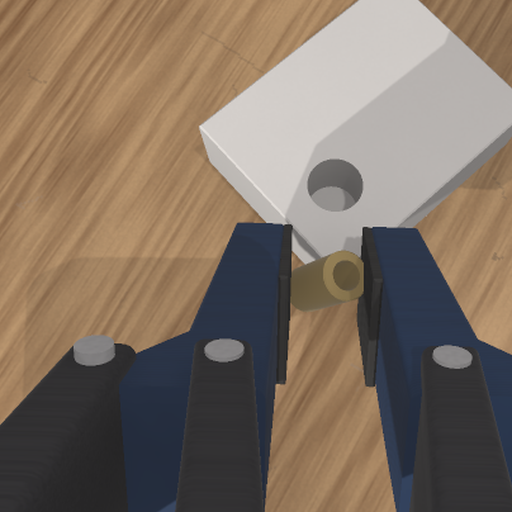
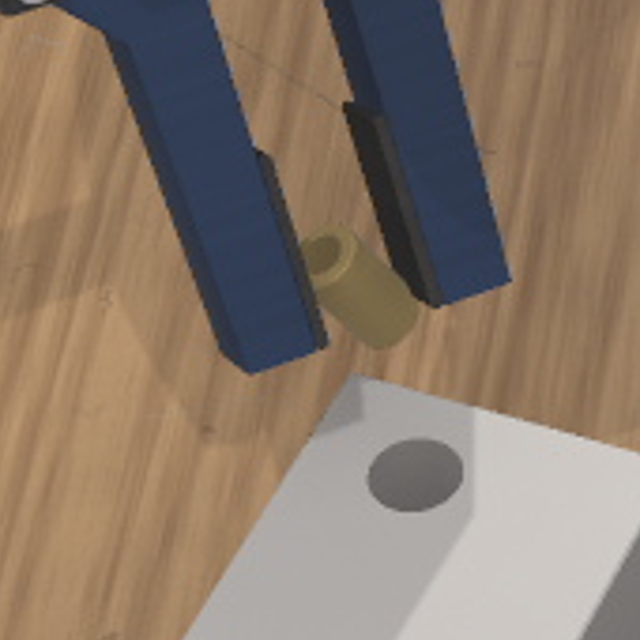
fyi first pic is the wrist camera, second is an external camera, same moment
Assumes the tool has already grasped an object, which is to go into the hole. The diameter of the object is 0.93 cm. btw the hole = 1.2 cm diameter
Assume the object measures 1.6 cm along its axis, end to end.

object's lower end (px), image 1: [306, 288]
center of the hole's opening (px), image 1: [335, 185]
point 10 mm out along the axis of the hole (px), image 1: [337, 167]
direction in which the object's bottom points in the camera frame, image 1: [-0.45, 0.19, 0.87]
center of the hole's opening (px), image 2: [415, 475]
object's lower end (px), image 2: [388, 317]
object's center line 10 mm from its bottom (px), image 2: [348, 279]
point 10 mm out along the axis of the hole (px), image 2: [407, 421]
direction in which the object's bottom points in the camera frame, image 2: [0.42, 0.56, 0.72]
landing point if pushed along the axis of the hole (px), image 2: [391, 334]
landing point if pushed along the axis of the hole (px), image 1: [306, 292]
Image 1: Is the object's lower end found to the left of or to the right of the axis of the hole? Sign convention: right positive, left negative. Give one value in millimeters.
-3.5
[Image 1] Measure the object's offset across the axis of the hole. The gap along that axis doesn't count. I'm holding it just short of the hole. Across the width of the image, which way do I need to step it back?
To the right.
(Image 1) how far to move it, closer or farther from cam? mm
farther, 23.8 mm
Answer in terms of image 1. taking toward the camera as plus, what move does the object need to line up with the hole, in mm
-23.8 mm
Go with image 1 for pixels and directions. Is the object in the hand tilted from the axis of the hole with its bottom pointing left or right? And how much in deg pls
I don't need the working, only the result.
25.6 deg left
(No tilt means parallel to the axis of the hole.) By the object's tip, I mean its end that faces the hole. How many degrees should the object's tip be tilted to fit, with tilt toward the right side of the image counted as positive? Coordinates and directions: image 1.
25.6°
